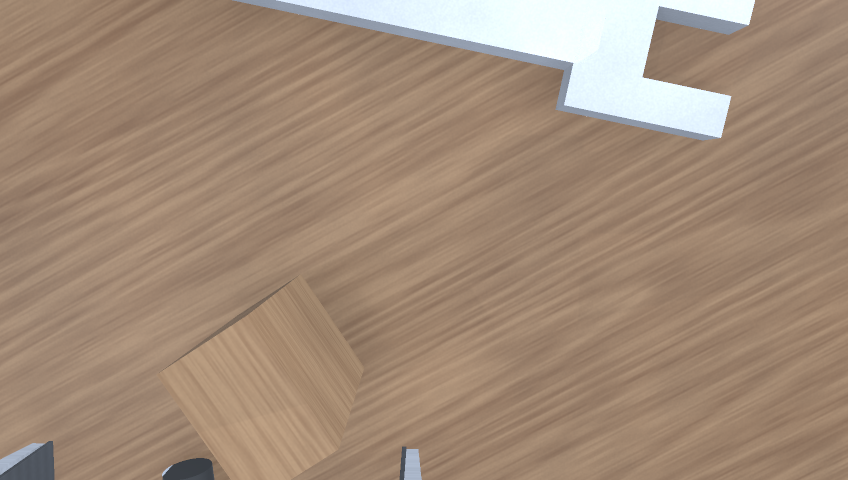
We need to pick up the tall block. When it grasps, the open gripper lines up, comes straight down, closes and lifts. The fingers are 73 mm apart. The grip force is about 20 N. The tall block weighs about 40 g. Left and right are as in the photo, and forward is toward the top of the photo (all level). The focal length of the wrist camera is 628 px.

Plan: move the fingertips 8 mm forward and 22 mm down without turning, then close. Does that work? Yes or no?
Yes
